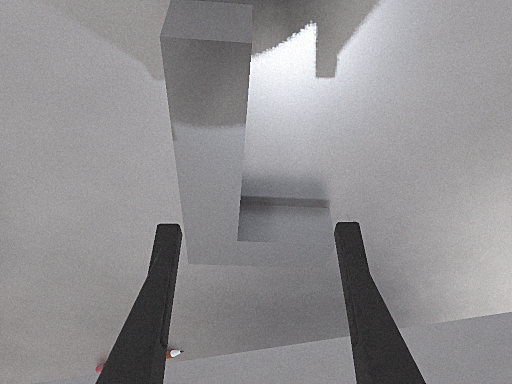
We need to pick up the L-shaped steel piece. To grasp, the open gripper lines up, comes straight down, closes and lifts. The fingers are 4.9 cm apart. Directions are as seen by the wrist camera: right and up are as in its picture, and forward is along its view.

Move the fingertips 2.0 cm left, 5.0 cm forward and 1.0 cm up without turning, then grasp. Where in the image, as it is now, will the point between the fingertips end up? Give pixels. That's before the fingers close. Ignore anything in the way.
(212, 194)

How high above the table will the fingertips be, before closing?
1.4 cm

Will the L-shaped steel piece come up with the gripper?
Yes
